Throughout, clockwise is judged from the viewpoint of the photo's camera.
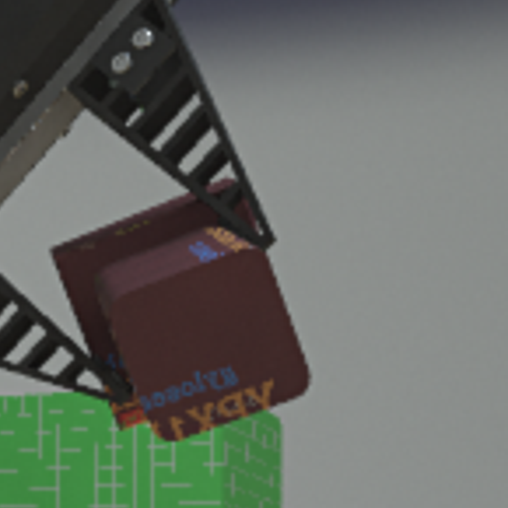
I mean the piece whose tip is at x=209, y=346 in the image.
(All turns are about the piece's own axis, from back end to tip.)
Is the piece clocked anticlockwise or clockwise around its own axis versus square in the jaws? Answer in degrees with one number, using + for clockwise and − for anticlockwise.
27.5
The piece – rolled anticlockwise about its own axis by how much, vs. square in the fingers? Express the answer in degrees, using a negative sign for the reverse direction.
-27.5
